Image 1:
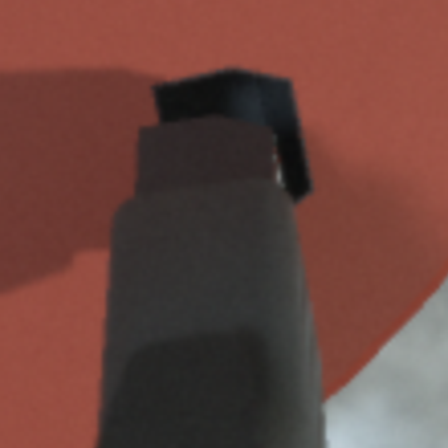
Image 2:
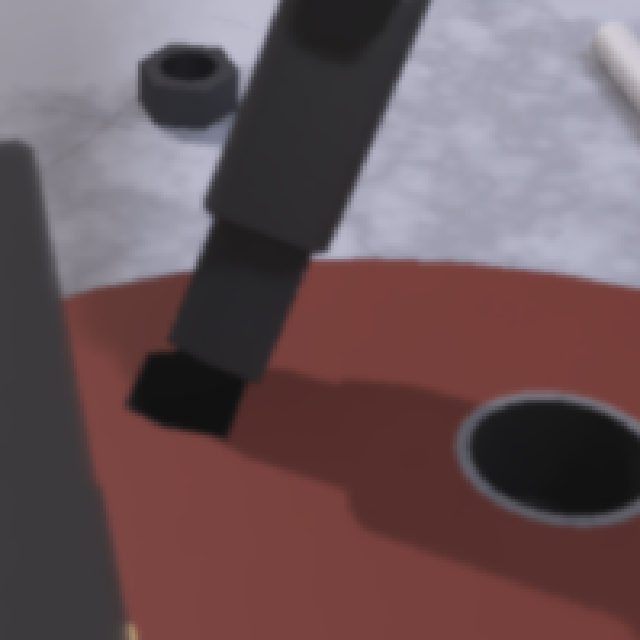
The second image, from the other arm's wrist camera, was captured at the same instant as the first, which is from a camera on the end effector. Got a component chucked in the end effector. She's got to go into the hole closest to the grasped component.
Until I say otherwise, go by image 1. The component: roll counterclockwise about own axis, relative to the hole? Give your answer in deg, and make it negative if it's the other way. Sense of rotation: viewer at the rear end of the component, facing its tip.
0

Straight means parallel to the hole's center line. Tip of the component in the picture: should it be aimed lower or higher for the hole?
lower

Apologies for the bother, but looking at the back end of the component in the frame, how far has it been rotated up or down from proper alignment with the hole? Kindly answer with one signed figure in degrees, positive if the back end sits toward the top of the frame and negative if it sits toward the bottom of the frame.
-23°

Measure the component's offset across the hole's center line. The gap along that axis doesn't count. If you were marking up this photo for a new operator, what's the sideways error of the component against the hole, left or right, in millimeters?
Left, 3 mm

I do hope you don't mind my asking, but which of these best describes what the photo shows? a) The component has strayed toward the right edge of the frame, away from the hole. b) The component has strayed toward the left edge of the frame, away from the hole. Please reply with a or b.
b

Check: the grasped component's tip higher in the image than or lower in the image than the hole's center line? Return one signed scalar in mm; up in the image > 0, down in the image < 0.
-2

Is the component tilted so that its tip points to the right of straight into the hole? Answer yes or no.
yes
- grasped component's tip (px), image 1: (217, 183)
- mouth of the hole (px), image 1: (236, 150)
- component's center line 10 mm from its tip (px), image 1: (218, 251)
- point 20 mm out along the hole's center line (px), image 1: (286, 185)
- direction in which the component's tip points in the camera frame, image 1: [0.05, -0.63, 0.77]
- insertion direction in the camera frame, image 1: [-0.11, -0.28, 0.95]
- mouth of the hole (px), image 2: (188, 388)
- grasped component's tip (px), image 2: (219, 348)
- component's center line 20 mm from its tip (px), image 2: (287, 176)
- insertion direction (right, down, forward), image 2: [0.06, 0.79, 0.60]
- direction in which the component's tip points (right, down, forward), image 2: [-0.28, 0.89, 0.37]
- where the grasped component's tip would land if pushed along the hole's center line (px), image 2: (217, 385)
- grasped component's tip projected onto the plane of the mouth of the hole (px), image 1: (206, 174)

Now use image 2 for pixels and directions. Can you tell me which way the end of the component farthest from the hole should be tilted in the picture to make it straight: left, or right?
Left
